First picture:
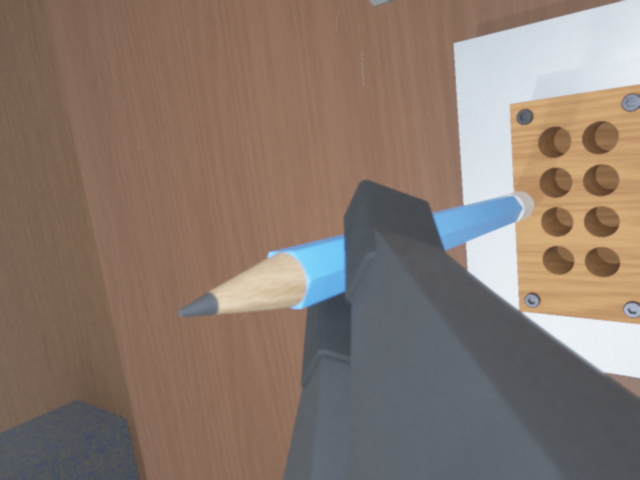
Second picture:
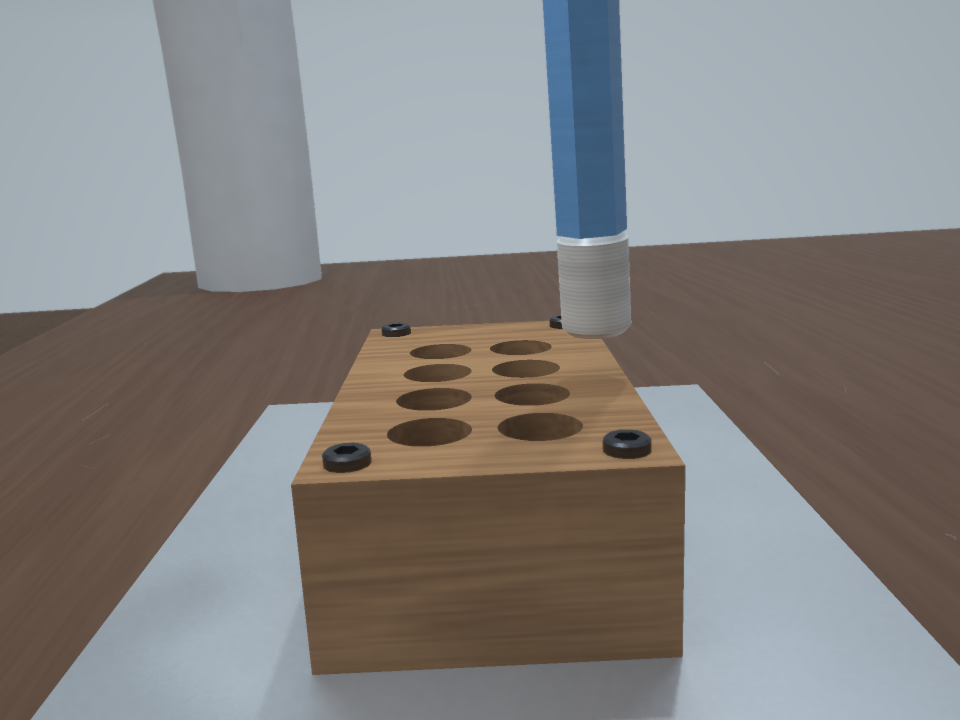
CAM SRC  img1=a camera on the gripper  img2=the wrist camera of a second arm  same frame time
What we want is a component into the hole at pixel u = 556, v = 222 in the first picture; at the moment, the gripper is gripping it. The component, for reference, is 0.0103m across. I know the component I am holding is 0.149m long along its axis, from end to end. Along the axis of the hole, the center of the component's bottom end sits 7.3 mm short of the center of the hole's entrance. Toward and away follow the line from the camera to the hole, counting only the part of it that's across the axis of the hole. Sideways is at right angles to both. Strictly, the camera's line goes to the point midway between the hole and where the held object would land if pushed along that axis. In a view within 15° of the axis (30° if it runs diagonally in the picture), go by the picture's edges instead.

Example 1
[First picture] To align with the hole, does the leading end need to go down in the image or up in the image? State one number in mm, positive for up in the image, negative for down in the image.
-11.4
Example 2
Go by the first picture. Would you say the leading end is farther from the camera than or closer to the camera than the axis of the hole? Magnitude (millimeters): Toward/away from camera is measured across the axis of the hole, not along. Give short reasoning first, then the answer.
The first picture: leading end at (519, 205), hole at (556, 222)
The second picture: leading end at (596, 331), hole at (525, 368)
Let g be the gap along the axis, d the offset away from the first picture's camera, and s the offset downward in the first picture
s ≈ -11.4 mm
In the first picture it looks 6.5 mm out along the axis: 0.29 g + 0.95 d + 0.09 s = 6.5
In the second picture it looks 5.2 mm out along the axis: 0.96 g + 0.14 d + 0.23 s = 5.2
Solving: g = 7.3 mm, d = 5.7 mm
So: 5.7 mm farther
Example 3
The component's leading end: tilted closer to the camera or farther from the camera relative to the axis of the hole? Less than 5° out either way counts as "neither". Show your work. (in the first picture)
Leading end at (519, 205)
50 mm back along its center line: (469, 221)
If it were straight, that would be at (463, 230)
The difference has a component of 10.0 px closer to the camera
At about 3.31 px/mm, that's 10.0 / 3.31 = 3.0 mm
Its back end leans asin(3.0 / 50) = 3° that way, so its leading end points farther from the camera
So: neither
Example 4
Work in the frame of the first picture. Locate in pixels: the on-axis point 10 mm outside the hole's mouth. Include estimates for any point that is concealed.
(549, 226)
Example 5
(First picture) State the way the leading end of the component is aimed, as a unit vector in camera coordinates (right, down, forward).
[0.60, -0.15, 0.78]
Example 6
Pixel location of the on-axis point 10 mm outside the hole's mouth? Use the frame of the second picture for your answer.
(523, 307)
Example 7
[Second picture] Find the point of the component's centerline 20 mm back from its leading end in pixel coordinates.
(590, 197)
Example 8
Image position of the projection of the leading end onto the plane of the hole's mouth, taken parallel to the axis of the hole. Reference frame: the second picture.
(597, 377)
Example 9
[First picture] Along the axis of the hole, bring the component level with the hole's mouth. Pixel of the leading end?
(526, 202)
